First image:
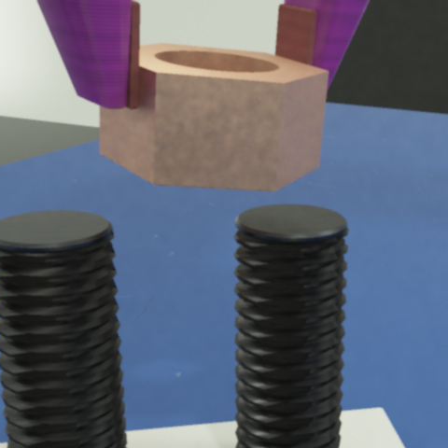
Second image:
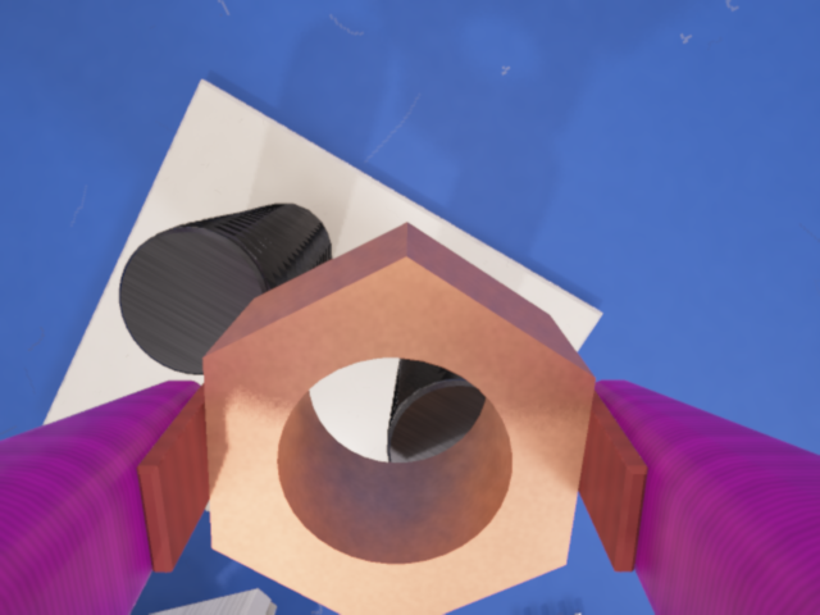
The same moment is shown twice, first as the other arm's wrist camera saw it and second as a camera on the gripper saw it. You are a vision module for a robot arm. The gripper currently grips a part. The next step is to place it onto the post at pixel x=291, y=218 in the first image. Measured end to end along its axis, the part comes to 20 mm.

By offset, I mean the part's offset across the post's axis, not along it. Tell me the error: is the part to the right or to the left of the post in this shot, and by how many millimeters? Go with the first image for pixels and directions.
To the left, 16 millimeters
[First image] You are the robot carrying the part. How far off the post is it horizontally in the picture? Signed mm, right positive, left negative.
-16 mm
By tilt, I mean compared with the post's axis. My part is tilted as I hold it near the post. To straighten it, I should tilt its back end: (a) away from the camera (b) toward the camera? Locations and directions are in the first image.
a
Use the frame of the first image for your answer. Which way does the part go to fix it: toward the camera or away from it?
Toward the camera, 6 mm.
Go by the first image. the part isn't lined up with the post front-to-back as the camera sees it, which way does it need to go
forward, toward the camera
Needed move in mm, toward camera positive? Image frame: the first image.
6 mm
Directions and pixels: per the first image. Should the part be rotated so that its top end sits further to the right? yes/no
no
